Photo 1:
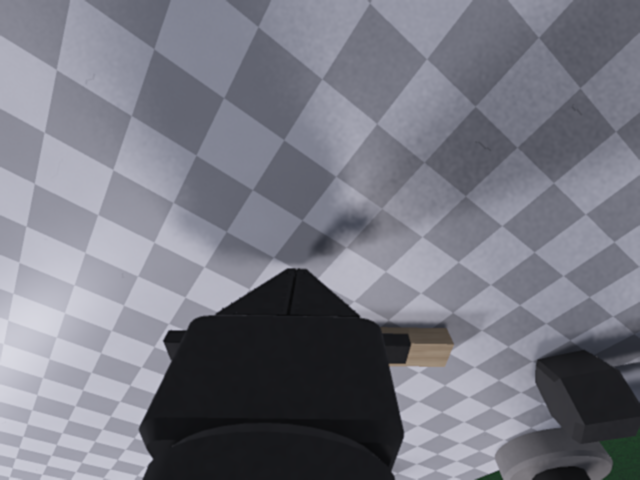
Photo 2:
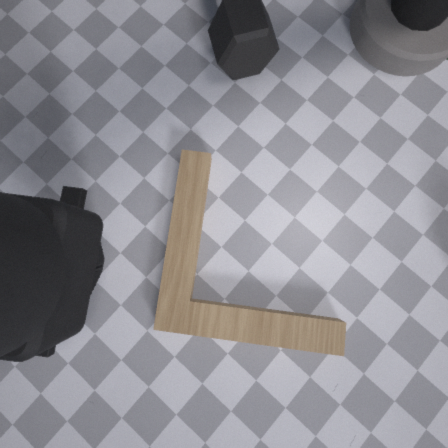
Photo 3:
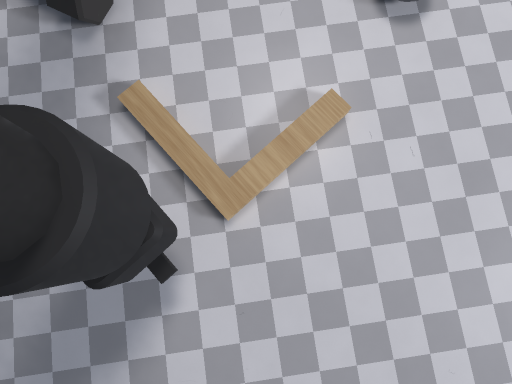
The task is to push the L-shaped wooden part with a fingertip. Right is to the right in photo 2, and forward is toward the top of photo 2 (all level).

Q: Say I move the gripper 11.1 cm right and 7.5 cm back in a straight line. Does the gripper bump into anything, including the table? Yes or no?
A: Yes
